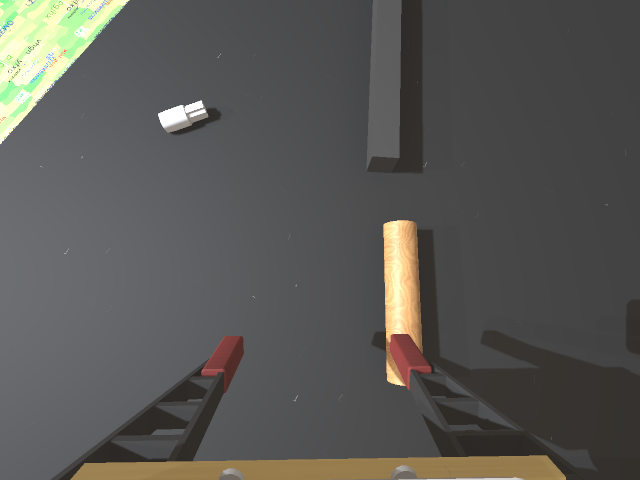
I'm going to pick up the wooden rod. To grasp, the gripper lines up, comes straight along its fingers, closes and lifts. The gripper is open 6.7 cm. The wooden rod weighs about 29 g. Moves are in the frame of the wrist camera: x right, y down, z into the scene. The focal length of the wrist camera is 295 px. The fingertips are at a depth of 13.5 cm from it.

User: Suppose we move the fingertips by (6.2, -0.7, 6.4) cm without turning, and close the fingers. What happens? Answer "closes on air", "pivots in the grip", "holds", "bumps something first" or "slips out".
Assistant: slips out

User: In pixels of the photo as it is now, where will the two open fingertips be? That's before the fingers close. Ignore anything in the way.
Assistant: (360, 301) and (459, 300)

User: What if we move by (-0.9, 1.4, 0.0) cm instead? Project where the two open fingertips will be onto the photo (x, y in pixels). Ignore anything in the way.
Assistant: (224, 377) and (370, 375)

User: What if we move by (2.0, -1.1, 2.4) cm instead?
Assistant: (292, 309) and (416, 307)

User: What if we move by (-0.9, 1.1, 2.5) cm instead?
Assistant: (238, 349) and (361, 347)

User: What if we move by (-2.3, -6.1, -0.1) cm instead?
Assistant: (193, 211) and (340, 210)
